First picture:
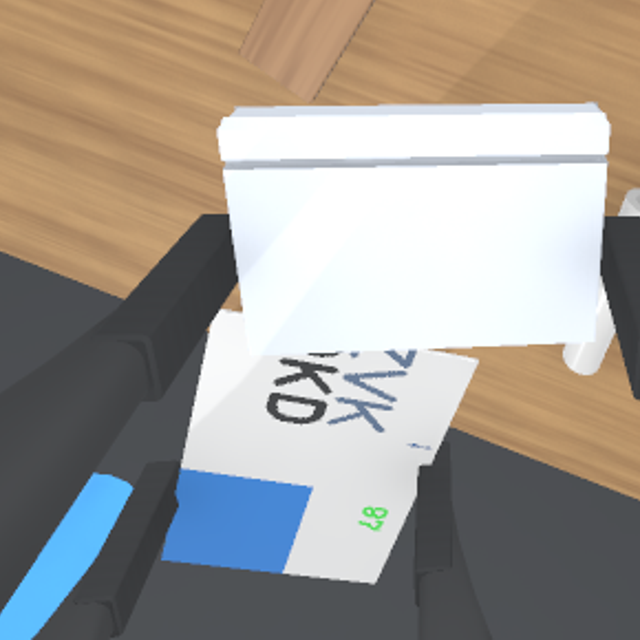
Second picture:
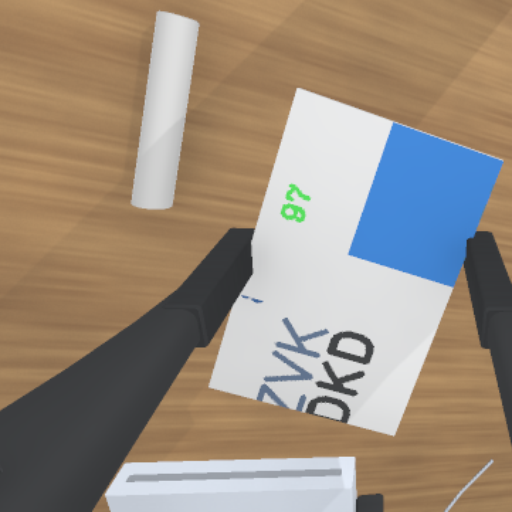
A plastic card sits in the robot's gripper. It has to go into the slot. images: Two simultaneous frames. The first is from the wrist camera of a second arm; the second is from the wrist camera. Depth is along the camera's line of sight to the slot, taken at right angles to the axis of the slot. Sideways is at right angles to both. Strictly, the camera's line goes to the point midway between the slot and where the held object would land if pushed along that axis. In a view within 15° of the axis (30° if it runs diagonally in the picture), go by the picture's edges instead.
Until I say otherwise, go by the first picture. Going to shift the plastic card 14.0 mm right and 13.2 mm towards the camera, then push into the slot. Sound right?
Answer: No. Tilt the plastic card's tail end 17° right and 10° towards the camera, pivoting on its tip. Then make that move, and guide it straight in.

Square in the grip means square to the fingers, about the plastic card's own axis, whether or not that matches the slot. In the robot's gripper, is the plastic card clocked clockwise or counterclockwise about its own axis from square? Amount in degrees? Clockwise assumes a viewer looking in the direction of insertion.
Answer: Counterclockwise, 1°

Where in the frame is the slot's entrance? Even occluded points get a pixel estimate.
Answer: (426, 333)

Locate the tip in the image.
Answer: (352, 335)

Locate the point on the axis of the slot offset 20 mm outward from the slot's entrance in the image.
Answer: (429, 419)

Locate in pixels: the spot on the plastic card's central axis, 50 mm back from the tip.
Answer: (301, 485)

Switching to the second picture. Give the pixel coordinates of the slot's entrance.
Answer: (236, 475)

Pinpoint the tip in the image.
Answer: (303, 411)

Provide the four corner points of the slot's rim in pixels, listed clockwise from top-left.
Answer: (132, 474), (340, 468), (339, 475), (127, 482)

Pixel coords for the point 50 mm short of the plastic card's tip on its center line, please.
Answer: (358, 254)

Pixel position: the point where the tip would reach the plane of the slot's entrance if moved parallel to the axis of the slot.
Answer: (305, 433)

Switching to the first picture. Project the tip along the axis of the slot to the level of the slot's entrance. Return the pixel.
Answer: (349, 299)

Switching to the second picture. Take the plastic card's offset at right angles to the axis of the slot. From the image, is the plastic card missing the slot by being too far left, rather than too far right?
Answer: No

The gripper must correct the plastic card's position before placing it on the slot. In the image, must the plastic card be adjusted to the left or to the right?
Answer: To the left
